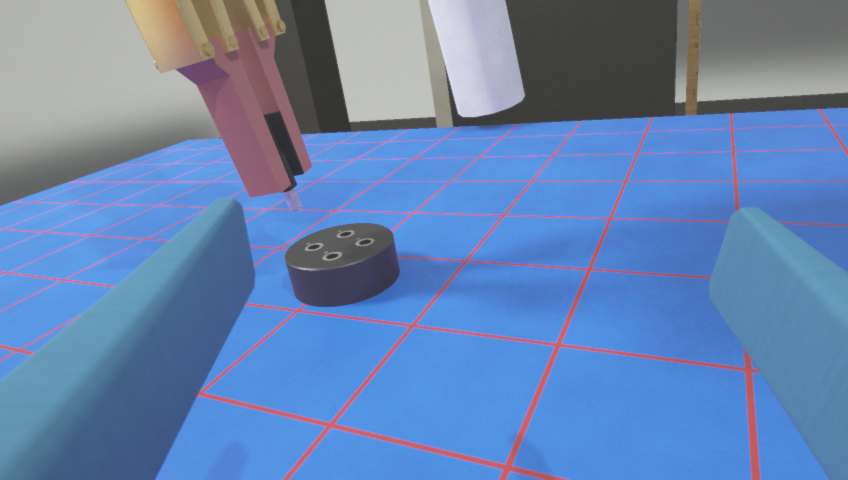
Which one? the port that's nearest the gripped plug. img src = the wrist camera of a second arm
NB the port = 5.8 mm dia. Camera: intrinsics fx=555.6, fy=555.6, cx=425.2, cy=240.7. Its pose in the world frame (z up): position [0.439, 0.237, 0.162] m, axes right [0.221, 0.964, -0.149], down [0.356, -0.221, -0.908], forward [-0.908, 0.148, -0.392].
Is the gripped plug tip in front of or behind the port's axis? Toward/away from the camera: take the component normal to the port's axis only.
In front
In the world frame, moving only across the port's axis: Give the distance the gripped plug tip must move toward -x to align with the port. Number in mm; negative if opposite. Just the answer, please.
2.8
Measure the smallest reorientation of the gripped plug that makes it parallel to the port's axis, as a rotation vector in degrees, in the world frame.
[-9, -3, 0]
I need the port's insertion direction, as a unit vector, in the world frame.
[0.00, 0.00, -1.00]
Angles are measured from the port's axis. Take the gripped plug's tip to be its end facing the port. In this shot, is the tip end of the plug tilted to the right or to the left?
It's tilted to the right.
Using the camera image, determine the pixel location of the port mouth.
[314, 247]
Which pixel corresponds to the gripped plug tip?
[297, 209]
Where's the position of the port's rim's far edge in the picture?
[313, 245]
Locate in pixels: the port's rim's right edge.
[320, 245]
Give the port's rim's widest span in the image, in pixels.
12 px
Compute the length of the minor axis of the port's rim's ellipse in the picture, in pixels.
4 px
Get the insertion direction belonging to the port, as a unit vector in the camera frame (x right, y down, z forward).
[0.15, 0.91, 0.39]
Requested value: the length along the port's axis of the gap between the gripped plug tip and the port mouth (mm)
21.0 mm
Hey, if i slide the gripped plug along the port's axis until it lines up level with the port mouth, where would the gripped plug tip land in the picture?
[307, 250]
